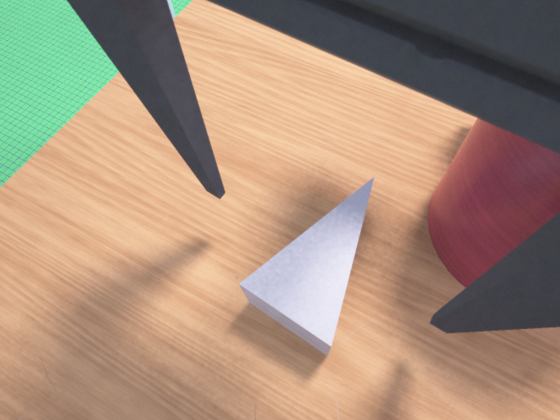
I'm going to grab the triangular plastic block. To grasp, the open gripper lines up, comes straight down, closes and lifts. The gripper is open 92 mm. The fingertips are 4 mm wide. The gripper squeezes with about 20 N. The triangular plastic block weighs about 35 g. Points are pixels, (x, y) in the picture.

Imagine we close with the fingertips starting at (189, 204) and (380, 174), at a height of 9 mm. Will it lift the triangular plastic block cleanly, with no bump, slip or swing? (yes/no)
no
